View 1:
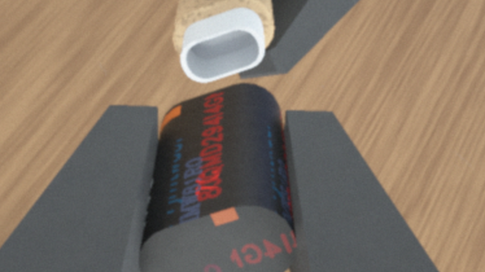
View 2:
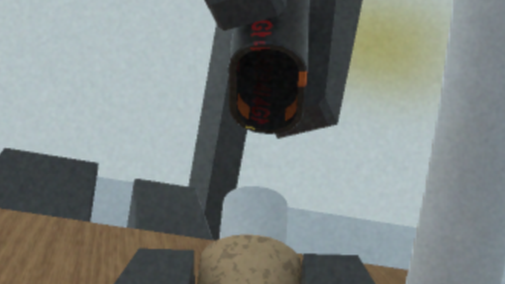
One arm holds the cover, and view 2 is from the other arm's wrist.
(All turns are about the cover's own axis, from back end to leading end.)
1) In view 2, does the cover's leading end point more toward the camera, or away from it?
toward
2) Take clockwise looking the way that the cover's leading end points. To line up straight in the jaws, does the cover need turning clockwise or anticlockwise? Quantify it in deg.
clockwise, 22.4 degrees
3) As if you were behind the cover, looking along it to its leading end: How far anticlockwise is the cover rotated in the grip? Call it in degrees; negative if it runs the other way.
22.4
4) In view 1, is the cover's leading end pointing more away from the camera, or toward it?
away
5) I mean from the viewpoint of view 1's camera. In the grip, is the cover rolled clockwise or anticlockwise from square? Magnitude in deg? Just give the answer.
anticlockwise, 22.4 degrees
